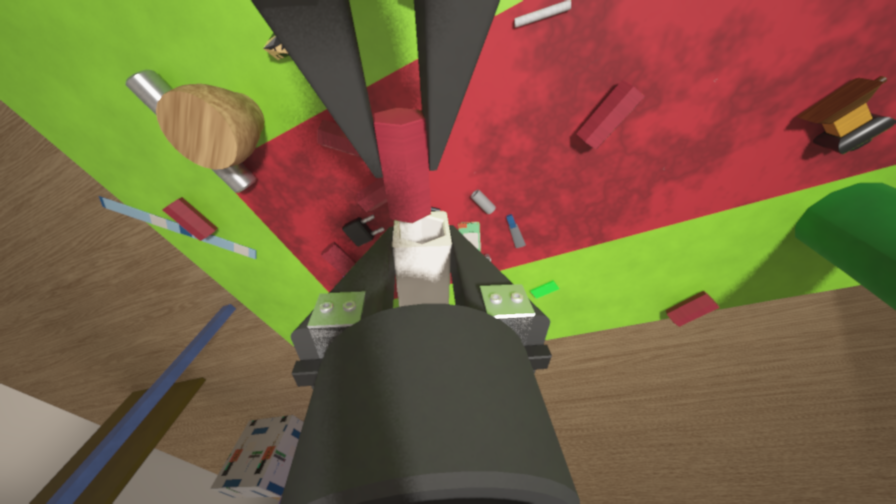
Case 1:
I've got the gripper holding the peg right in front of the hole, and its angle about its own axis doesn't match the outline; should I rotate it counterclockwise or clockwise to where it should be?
Rotate it 7° clockwise.
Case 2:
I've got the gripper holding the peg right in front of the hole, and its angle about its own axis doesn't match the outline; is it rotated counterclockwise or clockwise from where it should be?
It's rotated 7° counterclockwise from where it should be.
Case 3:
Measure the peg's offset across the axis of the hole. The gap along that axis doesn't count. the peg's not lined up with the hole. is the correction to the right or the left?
to the right
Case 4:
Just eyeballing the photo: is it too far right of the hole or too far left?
It's too far left.
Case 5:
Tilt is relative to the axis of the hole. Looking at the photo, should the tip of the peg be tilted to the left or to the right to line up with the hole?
To the left.
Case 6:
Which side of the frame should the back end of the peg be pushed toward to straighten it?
Right
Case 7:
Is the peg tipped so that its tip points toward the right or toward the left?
Its tip points toward the right.
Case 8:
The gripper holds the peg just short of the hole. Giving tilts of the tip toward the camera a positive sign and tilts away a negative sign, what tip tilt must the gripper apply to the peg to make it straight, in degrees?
+3°
